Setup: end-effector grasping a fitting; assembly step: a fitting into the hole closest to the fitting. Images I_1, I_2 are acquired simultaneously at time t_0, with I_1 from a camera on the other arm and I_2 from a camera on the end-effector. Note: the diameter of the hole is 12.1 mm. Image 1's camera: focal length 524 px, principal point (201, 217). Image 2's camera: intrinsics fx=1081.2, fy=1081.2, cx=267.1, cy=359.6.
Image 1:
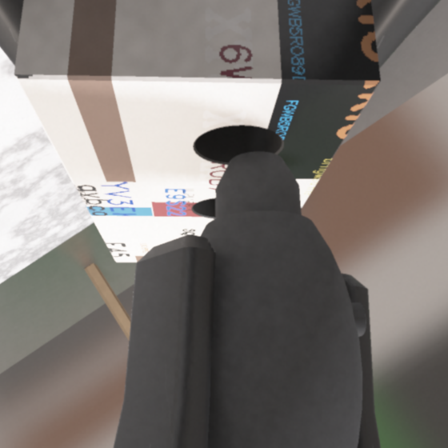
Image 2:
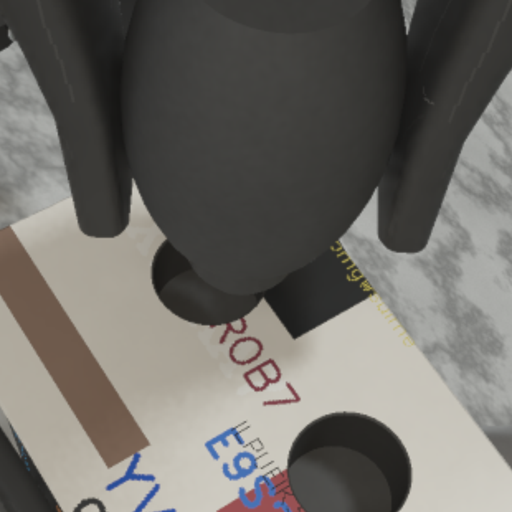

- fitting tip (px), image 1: (256, 163)
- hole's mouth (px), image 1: (238, 146)
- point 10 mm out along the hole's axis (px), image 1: (239, 215)
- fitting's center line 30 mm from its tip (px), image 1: (265, 387)
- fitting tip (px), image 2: (239, 263)
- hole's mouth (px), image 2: (210, 272)
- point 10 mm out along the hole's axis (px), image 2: (213, 223)
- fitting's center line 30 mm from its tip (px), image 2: (264, 78)
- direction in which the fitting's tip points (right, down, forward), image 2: [-0.09, 0.42, 0.90]
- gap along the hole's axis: 1.8 mm
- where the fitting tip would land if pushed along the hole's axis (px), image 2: (238, 272)
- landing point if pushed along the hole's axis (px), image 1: (255, 151)
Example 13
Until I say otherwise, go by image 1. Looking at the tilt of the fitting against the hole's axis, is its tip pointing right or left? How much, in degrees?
left, 0.3°
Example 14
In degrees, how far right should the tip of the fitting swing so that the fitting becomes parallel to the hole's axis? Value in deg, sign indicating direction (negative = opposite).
0.3
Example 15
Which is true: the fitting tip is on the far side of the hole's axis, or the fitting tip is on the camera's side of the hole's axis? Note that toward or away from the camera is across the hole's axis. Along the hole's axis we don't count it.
far side
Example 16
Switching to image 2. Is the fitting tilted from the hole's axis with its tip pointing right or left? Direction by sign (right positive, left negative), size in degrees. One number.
-0.4
